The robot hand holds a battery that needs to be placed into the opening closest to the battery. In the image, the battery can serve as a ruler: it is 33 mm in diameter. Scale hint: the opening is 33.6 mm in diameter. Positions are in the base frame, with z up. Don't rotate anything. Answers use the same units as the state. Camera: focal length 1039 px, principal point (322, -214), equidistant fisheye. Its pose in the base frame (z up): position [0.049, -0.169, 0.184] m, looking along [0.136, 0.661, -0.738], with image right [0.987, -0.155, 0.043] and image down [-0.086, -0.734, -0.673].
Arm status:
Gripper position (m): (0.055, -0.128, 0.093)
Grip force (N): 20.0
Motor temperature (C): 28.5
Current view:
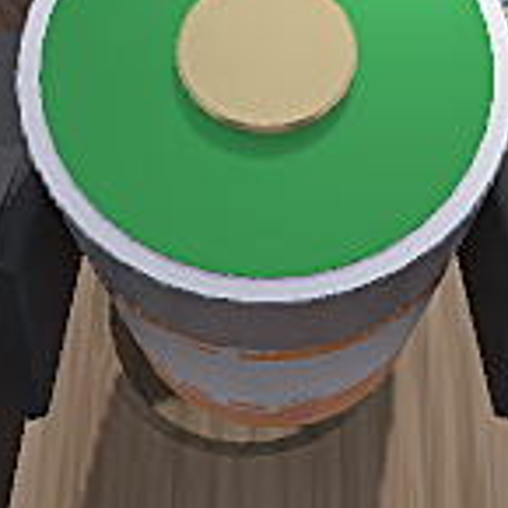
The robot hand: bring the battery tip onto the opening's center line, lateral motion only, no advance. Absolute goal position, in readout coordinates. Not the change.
(0.052, -0.128, 0.093)
